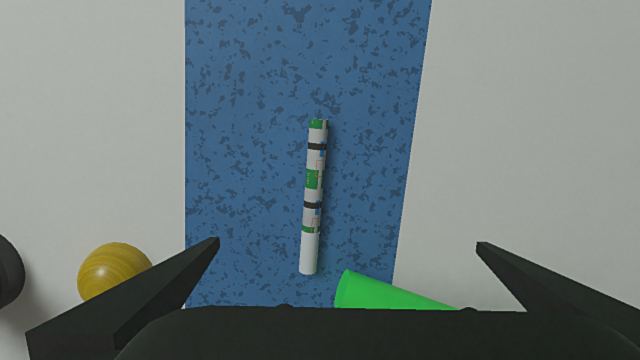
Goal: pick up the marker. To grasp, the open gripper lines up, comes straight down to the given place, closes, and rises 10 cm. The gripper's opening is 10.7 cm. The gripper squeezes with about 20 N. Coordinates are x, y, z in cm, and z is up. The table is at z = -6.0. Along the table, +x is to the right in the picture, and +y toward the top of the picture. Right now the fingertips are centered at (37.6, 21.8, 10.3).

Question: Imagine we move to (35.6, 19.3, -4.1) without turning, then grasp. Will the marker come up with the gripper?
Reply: No
